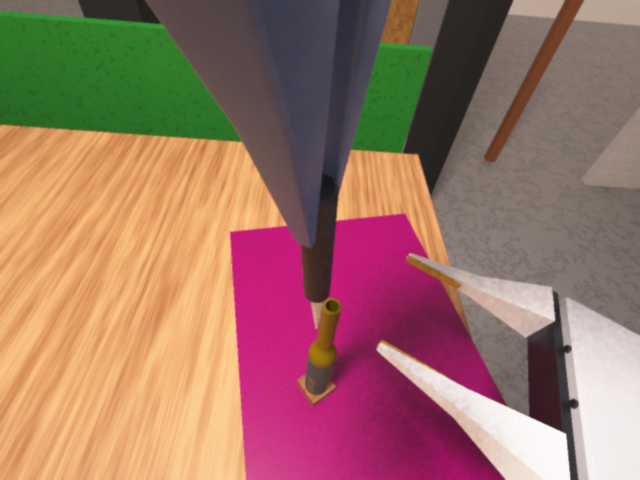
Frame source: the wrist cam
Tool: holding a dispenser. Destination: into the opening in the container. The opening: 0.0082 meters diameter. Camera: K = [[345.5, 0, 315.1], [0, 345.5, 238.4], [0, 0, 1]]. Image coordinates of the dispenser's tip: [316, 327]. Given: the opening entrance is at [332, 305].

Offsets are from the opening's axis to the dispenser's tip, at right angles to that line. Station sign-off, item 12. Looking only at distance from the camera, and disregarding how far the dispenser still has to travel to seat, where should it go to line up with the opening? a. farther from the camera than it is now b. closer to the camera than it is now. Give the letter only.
a
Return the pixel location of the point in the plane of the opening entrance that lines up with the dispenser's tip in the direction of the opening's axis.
[316, 327]
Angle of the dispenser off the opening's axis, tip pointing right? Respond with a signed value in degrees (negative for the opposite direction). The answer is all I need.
2
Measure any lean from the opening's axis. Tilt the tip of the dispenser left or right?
Left
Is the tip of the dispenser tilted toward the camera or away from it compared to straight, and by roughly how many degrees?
Away from the camera, 9°
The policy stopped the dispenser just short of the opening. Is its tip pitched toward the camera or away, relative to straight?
Its tip is pitched away from the camera.
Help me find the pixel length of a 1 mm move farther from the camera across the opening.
1.4
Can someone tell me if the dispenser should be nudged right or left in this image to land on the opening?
It should be nudged right.
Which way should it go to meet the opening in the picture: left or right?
Right
